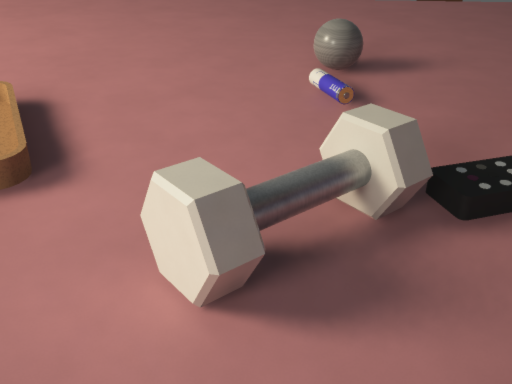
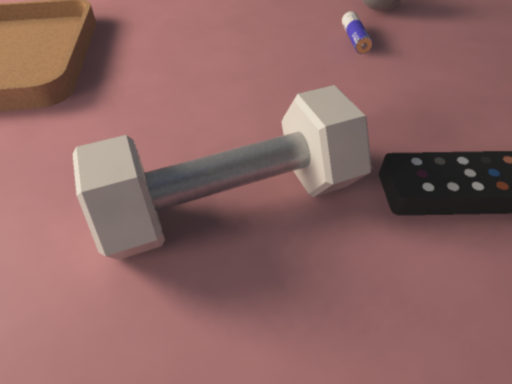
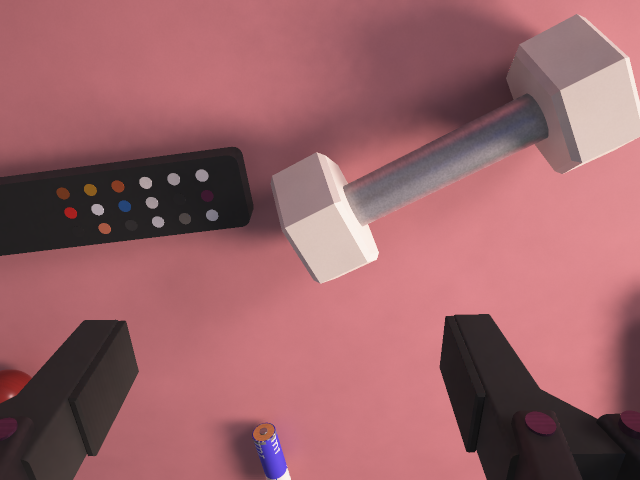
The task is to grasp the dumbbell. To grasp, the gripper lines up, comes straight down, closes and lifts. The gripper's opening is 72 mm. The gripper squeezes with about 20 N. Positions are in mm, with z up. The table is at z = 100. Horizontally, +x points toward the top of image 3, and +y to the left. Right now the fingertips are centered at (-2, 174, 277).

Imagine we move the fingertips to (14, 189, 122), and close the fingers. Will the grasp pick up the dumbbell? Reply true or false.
false

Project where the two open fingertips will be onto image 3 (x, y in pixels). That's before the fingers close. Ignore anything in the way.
(207, 125) and (347, 121)

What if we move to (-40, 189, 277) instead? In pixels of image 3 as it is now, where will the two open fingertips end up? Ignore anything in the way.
(100, 455) and (367, 453)

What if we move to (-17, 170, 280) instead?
(156, 398) and (453, 395)
